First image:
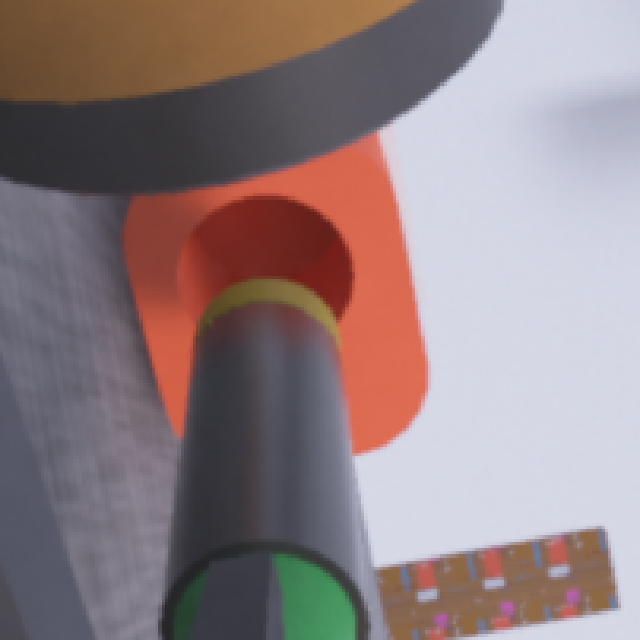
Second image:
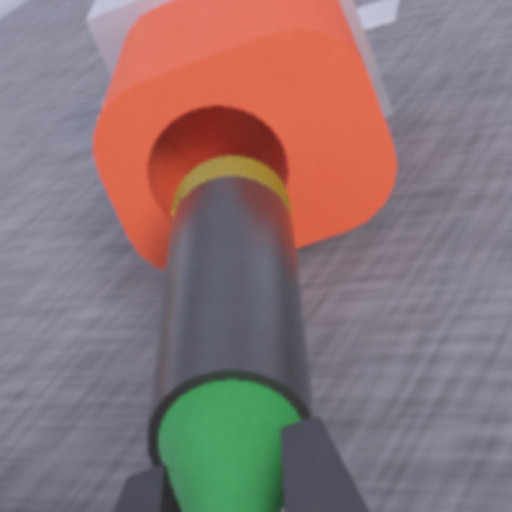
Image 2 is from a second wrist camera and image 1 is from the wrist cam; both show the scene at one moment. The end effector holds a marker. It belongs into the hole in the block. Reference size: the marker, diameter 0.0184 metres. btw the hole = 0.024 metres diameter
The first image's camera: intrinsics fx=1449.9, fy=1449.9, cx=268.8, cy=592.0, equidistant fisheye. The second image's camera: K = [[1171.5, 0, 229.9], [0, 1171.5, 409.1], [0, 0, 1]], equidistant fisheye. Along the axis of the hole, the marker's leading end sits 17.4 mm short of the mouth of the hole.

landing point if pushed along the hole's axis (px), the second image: [231, 169]
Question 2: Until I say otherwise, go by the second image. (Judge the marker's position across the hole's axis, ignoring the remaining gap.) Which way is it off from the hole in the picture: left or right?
Right
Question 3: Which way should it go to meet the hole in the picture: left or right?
Left
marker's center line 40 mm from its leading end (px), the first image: [265, 496]
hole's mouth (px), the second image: [217, 172]
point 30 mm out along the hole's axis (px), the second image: [216, 245]
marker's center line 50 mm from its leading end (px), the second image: [231, 374]
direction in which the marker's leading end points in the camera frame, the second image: [0.00, -0.54, 0.84]
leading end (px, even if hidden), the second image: [231, 209]
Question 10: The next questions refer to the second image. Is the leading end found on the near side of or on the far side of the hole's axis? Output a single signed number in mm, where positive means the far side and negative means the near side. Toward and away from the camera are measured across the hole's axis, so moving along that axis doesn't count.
-0.5
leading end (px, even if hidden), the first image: [266, 343]
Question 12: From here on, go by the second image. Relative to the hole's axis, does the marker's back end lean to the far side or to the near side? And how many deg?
far side, 0.1 degrees
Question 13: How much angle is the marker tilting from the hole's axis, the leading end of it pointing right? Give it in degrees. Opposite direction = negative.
0.1
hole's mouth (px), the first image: [265, 278]
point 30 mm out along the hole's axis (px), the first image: [265, 366]
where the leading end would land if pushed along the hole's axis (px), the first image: [267, 294]
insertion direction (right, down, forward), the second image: [0.00, -0.54, 0.84]
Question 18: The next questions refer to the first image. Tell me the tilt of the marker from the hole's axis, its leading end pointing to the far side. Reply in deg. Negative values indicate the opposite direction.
0.1
